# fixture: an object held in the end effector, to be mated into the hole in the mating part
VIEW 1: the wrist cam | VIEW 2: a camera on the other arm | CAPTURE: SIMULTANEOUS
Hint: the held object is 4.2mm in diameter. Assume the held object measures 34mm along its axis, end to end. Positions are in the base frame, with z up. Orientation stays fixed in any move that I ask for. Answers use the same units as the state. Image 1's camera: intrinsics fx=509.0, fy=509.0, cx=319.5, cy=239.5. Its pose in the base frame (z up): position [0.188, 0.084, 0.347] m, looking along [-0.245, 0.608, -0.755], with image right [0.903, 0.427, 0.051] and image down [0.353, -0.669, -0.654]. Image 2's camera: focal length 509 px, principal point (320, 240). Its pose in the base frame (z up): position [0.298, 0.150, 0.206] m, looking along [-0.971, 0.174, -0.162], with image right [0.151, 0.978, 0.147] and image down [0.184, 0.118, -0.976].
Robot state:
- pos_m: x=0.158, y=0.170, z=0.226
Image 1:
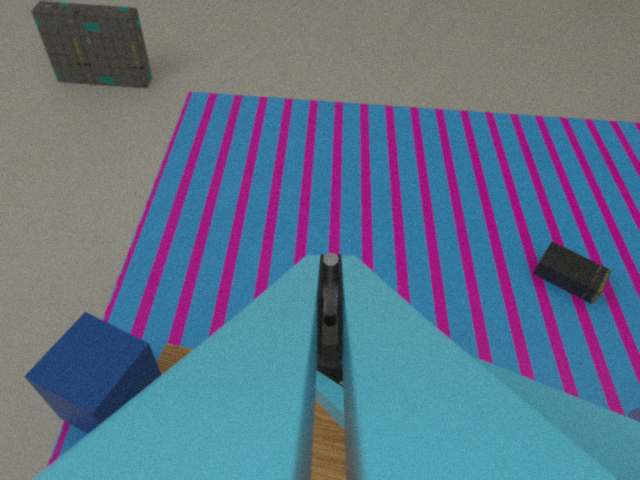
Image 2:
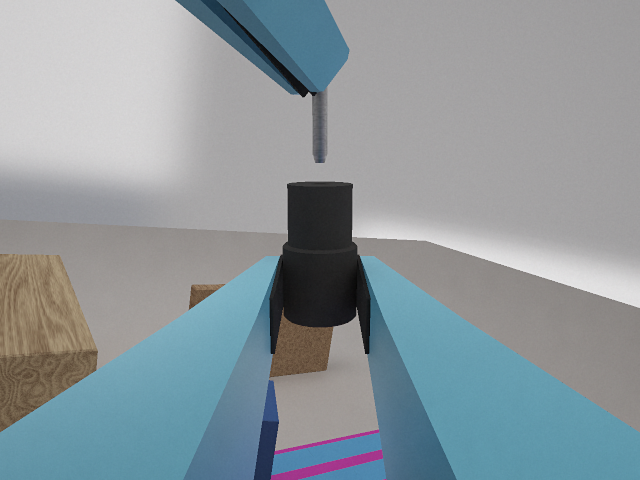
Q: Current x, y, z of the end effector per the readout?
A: x=0.158, y=0.170, z=0.226
